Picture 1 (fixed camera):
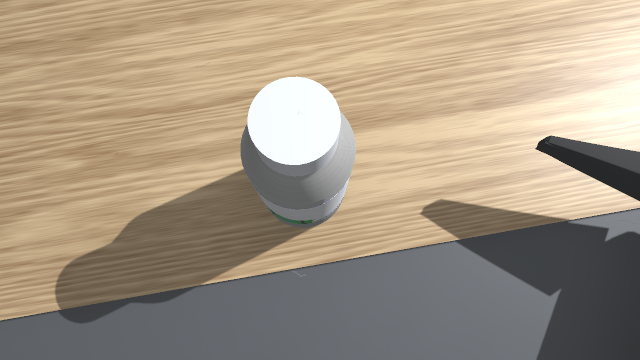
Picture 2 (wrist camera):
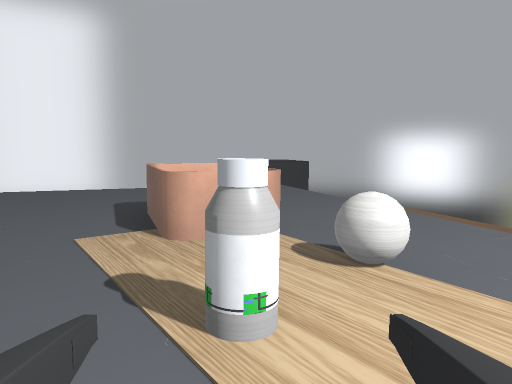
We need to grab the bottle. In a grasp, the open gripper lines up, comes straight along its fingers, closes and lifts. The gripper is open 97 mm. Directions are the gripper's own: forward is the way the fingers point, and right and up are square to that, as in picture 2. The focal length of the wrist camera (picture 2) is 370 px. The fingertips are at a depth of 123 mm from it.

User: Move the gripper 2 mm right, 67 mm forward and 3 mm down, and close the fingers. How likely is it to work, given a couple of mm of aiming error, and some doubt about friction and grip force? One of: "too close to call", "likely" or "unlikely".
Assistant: unlikely

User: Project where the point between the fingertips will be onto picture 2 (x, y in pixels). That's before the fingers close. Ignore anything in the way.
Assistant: (249, 270)
